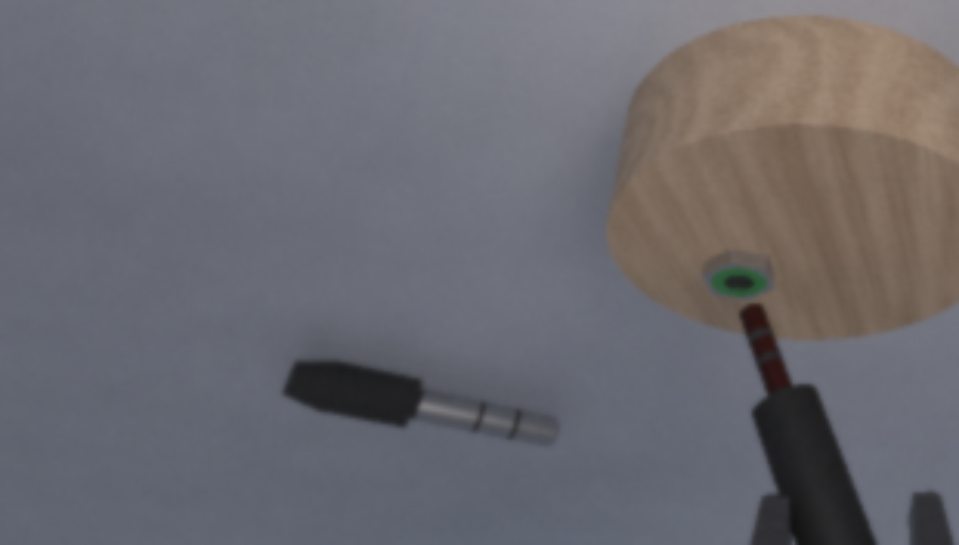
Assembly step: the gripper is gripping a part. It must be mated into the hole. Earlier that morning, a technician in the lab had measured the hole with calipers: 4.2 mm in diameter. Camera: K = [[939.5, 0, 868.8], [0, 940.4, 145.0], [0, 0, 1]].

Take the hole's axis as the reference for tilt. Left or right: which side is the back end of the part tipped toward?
Right
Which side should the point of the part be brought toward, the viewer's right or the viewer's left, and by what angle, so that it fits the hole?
The viewer's right, 21°
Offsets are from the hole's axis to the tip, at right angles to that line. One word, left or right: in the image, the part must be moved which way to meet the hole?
left
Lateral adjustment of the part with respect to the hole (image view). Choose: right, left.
Left
